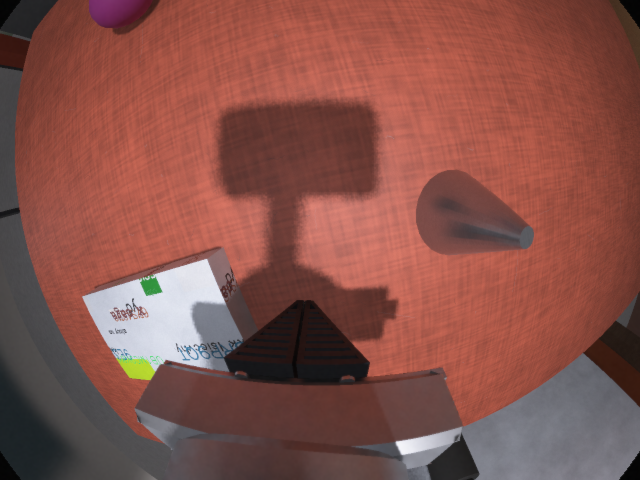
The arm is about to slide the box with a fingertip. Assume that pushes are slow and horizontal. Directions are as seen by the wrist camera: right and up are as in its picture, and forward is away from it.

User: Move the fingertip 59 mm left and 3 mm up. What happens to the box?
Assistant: It slides, and turns counterclockwise by about 10° (seen from above).

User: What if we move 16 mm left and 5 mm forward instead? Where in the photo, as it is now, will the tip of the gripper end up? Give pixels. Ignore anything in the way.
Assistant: (277, 305)

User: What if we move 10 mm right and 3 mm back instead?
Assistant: (325, 309)

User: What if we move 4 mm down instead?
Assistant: (305, 315)

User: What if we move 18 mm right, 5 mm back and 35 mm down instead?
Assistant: (340, 371)

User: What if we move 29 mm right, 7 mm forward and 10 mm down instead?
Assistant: (358, 320)
